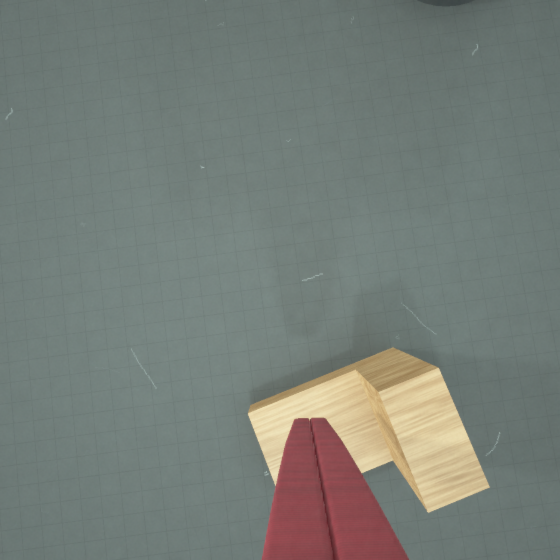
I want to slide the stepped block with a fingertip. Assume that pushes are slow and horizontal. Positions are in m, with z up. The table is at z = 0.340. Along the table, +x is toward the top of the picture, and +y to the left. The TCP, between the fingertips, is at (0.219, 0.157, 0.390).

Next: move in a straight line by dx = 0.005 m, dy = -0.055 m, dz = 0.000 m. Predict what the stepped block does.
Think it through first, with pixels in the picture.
The push goes from (309, 423) to (431, 412).
In the picture, it goes mostly right.
The center of mass is at (372, 421). Projected to the push's height, it's at (391, 447).
The push's line passes above the center of mass.
Pushing right, above the center of mass, turns it clockwise.
Answer: It slides, and turns clockwise by about 25° (seen from above).

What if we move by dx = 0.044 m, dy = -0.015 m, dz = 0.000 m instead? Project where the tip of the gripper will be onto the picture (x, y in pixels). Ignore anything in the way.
(342, 327)

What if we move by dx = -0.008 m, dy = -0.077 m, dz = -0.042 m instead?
(434, 410)

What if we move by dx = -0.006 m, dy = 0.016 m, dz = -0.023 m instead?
(275, 416)

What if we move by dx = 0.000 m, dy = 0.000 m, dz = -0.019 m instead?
(306, 408)

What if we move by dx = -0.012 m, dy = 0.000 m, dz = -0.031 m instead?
(305, 423)

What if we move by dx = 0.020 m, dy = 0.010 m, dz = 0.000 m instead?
(288, 378)
